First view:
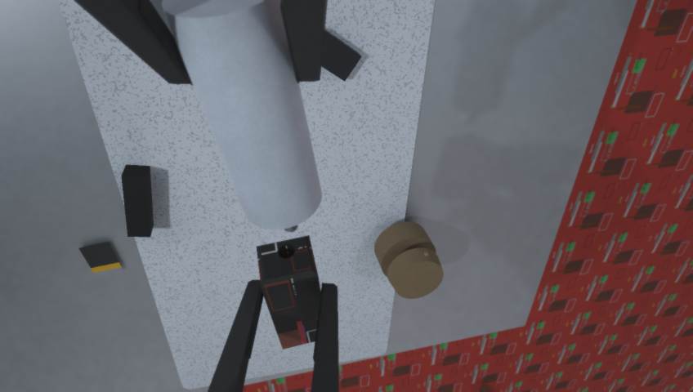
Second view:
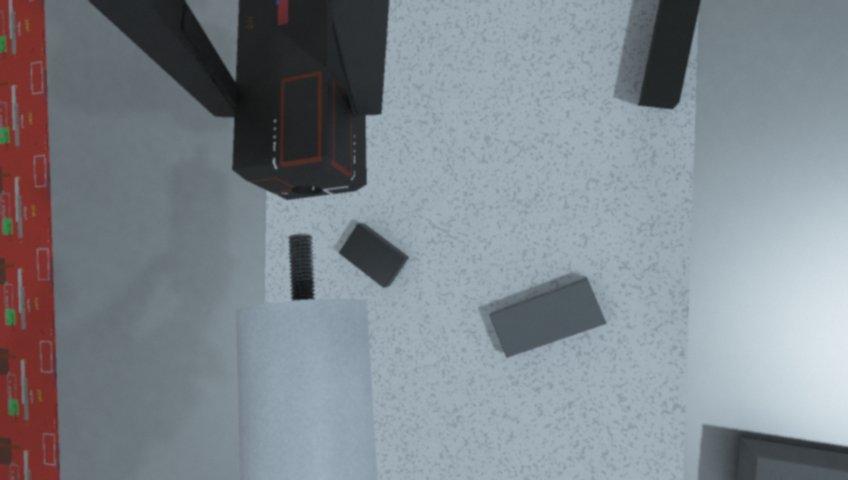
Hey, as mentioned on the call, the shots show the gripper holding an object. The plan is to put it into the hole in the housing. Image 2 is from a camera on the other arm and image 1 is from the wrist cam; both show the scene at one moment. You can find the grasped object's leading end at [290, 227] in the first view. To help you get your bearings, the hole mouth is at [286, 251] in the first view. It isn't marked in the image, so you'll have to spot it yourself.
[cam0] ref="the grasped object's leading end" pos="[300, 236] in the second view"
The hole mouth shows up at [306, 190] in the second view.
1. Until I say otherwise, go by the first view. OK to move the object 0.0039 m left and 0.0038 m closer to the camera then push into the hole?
Not yet. Tilt the object's tail end 3° right, pivoting on its tip. Then make that move, and guide it straight in.
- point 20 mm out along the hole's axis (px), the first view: [278, 220]
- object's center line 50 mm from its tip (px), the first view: [261, 128]
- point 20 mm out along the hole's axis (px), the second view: [305, 274]
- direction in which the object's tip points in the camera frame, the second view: [-0.09, -0.97, 0.21]
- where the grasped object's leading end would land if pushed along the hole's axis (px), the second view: [300, 196]
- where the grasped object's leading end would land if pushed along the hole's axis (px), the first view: [294, 242]
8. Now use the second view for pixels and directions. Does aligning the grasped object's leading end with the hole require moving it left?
no
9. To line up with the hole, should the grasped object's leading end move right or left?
right
